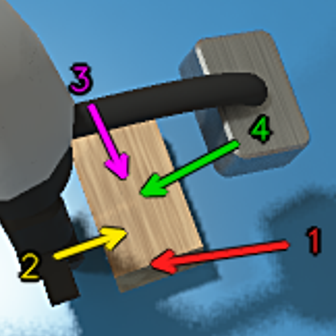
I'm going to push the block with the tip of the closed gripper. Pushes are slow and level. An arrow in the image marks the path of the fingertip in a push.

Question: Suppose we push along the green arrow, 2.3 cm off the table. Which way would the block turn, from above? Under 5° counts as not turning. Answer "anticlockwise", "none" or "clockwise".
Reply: none

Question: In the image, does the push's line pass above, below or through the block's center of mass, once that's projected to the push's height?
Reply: Through it

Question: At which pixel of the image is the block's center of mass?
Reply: [135, 202]

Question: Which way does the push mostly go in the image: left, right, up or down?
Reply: left
